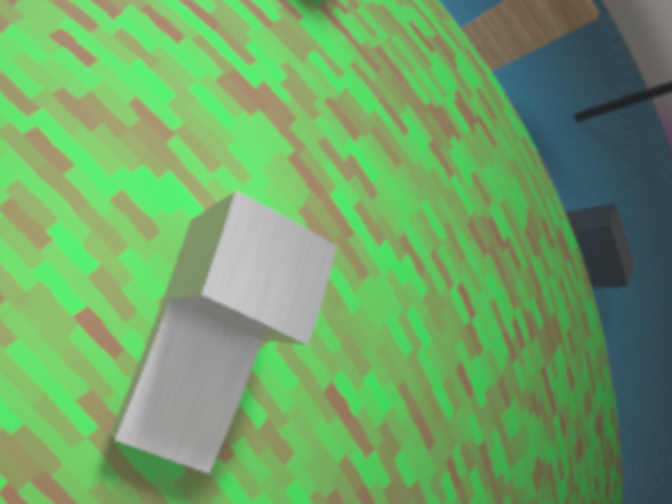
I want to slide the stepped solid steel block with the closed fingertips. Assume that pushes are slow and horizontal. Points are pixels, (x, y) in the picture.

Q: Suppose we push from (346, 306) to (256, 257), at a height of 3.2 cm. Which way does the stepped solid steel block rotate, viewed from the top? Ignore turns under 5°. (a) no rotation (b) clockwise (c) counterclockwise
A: c
